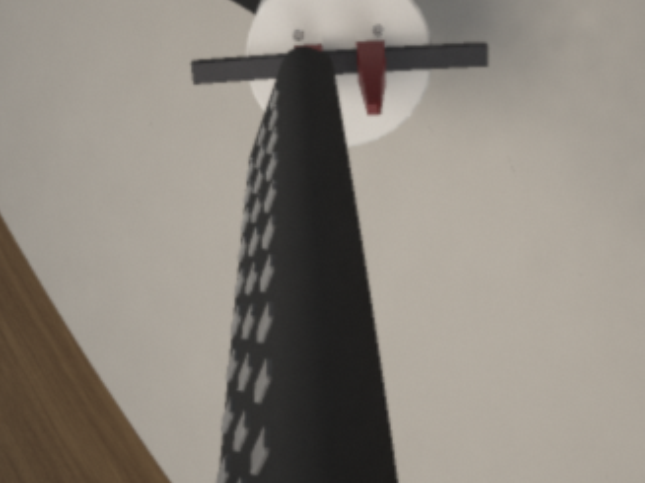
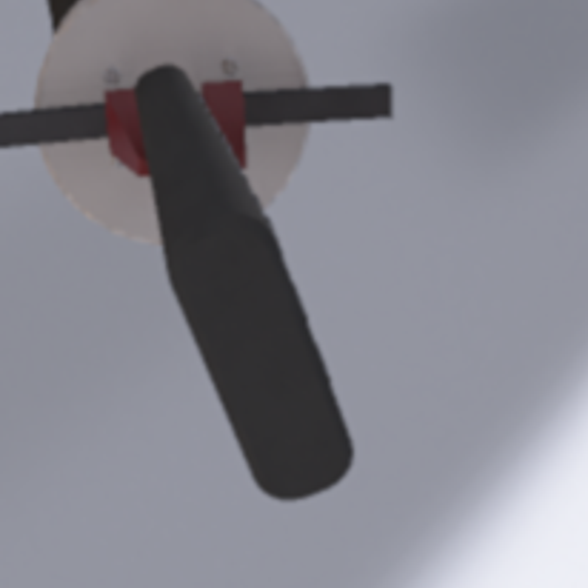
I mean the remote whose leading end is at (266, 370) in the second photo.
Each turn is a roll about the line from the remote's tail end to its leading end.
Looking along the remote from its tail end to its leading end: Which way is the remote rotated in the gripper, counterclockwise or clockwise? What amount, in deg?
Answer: clockwise, 18°
